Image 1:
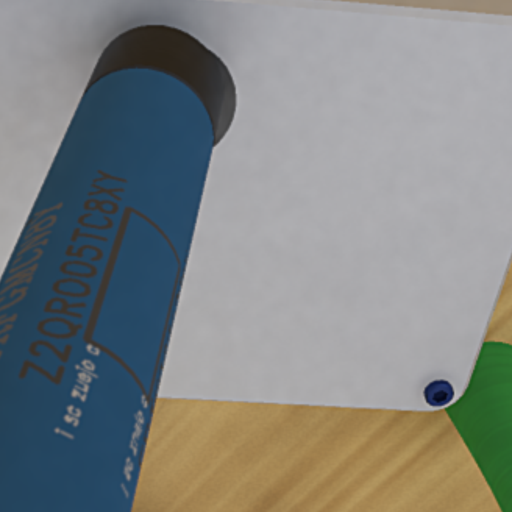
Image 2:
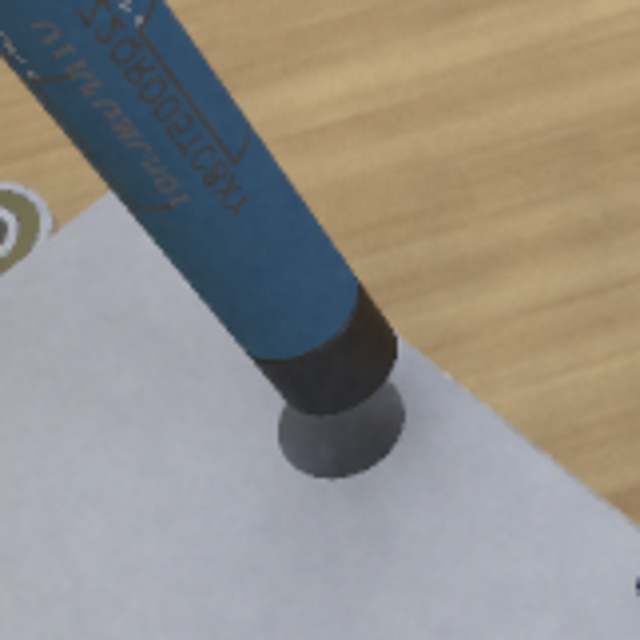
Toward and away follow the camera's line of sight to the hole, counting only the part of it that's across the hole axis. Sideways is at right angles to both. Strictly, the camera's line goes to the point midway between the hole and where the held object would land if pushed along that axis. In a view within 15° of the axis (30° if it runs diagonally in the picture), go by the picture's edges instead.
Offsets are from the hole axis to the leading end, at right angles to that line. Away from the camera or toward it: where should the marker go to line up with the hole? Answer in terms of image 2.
Toward it
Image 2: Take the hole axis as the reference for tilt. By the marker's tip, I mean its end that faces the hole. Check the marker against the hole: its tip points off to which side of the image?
Right
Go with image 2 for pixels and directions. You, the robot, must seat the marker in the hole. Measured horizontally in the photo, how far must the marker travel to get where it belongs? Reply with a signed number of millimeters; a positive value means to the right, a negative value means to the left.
-3.7 mm
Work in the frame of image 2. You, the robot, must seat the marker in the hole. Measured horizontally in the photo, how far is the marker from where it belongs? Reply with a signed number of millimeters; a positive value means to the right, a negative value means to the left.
+3.7 mm
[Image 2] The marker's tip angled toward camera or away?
toward
